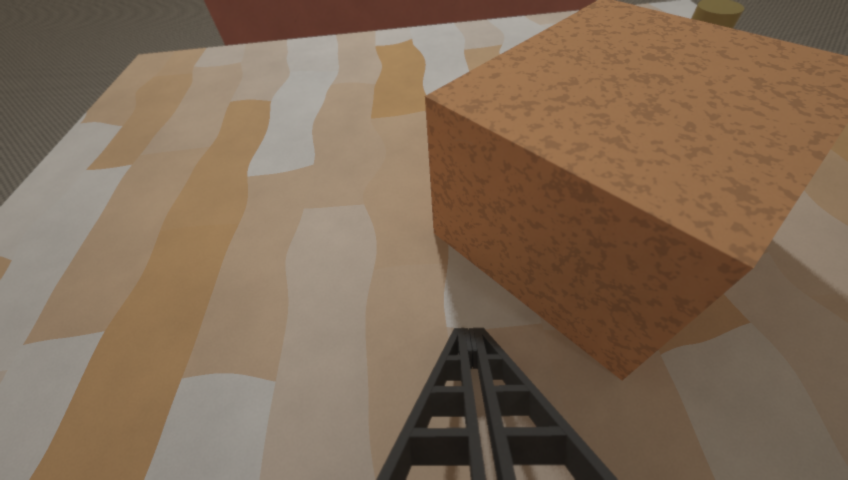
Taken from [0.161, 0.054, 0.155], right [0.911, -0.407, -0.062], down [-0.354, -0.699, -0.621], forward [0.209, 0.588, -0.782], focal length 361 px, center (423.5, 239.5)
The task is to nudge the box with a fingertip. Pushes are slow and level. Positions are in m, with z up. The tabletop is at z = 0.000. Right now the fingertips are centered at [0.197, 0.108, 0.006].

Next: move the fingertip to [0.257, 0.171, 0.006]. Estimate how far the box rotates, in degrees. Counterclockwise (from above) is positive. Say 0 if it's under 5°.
-23

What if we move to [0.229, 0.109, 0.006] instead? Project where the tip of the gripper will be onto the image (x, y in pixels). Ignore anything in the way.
[530, 305]
